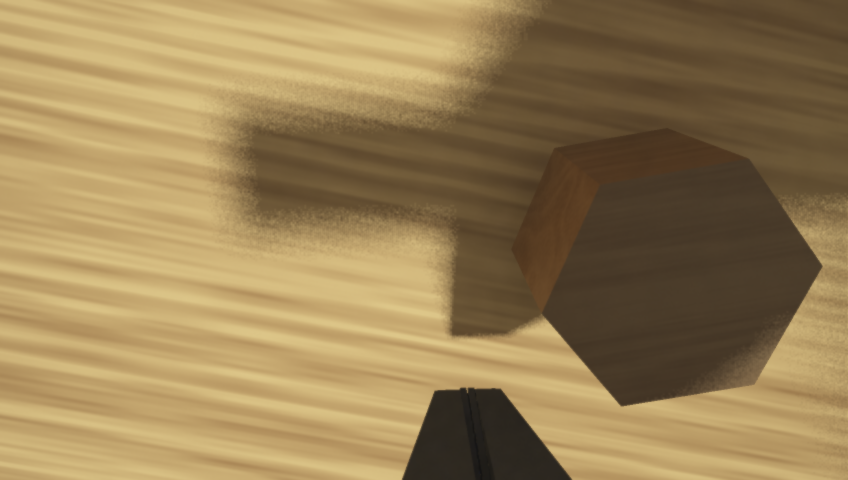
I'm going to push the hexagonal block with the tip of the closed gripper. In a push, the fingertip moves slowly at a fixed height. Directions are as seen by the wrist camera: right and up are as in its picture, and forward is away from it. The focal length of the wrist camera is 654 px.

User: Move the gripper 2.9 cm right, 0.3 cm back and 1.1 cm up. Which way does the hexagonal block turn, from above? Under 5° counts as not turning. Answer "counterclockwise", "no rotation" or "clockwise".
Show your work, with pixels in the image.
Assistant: The push goes from [466, 398] to [623, 343].
In the image, it goes mostly right.
The center of mass is at [645, 256]. Projected to the push's height, it's at [651, 262].
The push's line passes below the center of mass.
Pushing right, below the center of mass, turns it counterclockwise.
Answer: counterclockwise
